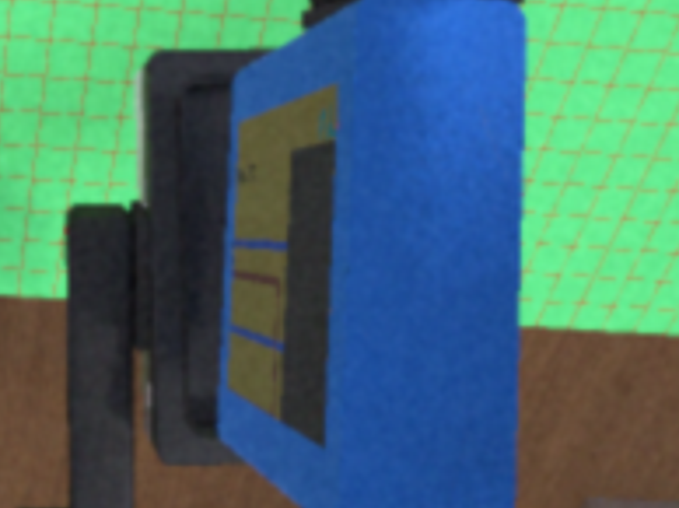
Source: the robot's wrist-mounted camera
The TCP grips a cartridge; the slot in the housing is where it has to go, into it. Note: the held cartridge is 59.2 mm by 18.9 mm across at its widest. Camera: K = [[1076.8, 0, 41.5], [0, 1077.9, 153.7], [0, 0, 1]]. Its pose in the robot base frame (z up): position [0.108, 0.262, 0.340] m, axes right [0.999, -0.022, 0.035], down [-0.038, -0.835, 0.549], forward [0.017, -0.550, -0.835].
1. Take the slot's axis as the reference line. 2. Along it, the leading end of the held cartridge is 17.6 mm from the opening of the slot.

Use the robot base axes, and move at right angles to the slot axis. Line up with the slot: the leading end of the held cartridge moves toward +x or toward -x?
-x

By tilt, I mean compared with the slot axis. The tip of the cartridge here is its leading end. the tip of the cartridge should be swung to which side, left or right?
right

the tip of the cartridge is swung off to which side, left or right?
left

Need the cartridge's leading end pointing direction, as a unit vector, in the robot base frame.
[-0.05, -0.60, -0.80]

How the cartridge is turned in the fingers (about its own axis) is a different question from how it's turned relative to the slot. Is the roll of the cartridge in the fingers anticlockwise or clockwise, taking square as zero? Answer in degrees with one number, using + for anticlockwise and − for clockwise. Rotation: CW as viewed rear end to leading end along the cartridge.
-2.6

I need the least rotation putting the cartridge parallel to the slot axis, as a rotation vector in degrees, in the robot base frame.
[1, -2, 2]

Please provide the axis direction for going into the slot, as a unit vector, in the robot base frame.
[0.00, -0.60, -0.80]

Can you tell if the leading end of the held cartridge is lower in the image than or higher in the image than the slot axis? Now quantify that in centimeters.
0.0 cm

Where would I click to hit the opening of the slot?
[243, 254]

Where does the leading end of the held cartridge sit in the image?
[284, 256]

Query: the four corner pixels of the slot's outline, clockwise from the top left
[182, 82], [294, 80], [306, 428], [192, 430]

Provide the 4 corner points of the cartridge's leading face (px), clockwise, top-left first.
[233, 66], [350, 73], [336, 451], [216, 445]

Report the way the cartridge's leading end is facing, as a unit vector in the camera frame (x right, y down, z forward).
[-0.06, 0.07, 1.00]

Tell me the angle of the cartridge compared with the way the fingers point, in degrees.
18.9 degrees

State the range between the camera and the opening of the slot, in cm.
19.1 cm

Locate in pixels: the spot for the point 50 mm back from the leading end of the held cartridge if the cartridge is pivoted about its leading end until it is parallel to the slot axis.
[393, 274]

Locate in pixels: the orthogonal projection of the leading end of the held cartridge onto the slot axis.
[266, 258]

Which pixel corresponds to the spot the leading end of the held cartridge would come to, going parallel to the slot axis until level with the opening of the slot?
[260, 252]
